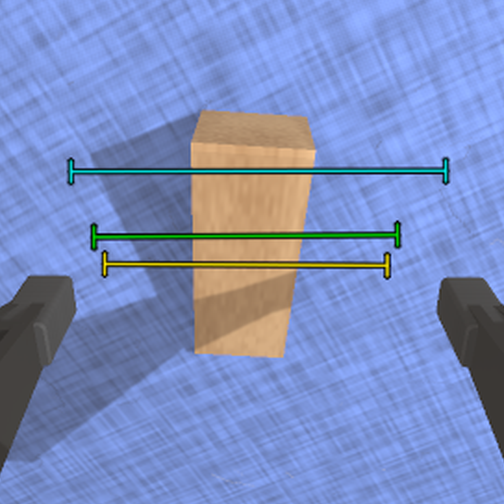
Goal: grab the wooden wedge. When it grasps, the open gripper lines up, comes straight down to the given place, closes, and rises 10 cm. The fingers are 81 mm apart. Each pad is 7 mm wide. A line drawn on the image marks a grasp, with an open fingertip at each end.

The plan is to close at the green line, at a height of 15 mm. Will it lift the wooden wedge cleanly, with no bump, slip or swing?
Yes
